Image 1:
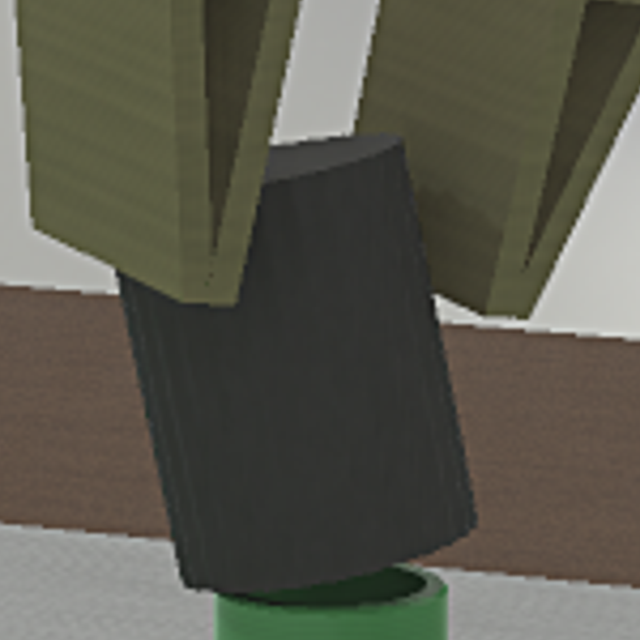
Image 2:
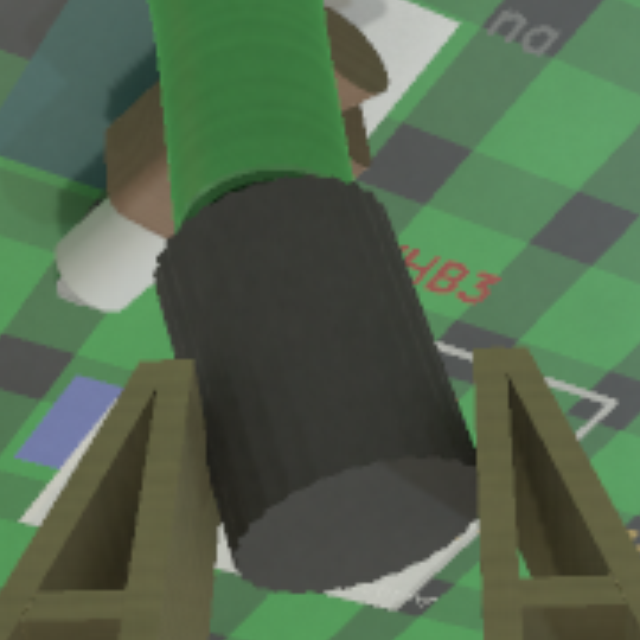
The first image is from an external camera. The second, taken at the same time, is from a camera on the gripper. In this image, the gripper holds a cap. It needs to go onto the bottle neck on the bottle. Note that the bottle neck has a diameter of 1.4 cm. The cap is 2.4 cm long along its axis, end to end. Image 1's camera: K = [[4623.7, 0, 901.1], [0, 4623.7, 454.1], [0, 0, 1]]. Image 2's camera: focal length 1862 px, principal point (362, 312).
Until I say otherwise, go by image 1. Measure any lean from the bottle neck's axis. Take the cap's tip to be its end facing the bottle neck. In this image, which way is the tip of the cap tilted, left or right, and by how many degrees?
Right, 12 degrees
